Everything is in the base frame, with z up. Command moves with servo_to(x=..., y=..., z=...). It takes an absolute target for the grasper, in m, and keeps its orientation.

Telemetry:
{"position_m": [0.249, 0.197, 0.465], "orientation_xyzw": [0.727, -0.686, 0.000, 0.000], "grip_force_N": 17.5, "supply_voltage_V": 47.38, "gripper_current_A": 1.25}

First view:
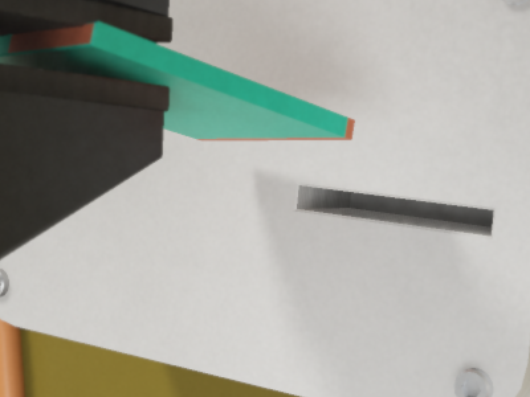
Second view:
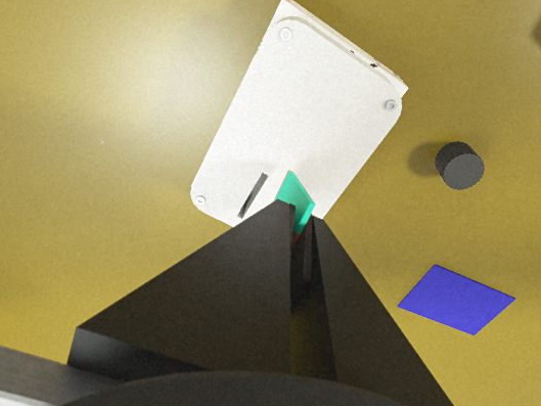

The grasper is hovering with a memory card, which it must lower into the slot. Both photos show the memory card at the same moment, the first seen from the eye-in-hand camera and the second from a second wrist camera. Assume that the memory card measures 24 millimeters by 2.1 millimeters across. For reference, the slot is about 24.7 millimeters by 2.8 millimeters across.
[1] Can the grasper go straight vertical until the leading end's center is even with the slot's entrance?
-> servo_to(x=0.249, y=0.197, z=0.456)
